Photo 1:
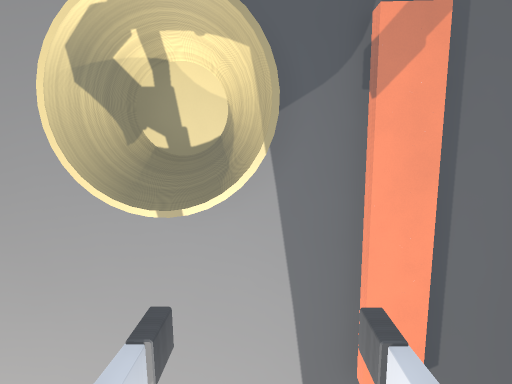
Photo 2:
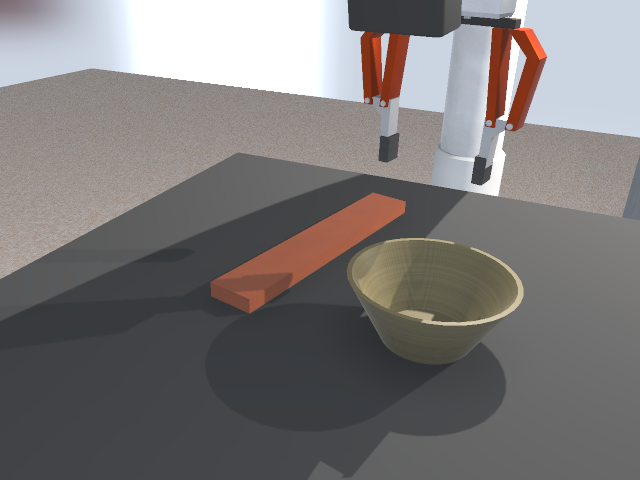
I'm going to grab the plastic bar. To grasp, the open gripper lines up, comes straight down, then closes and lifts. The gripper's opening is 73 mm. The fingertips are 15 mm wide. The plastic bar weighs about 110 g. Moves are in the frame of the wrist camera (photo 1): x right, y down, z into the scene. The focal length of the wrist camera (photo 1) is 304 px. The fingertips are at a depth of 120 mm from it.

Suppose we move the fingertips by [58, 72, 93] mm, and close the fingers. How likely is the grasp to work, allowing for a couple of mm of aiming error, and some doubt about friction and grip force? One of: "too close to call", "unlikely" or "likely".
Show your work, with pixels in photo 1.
Open fingertips: [292, 370] and [397, 371]
Their height above the table: 6 mm
Way in: a finger hits the plastic bar at [403, 366].
Answer: unlikely
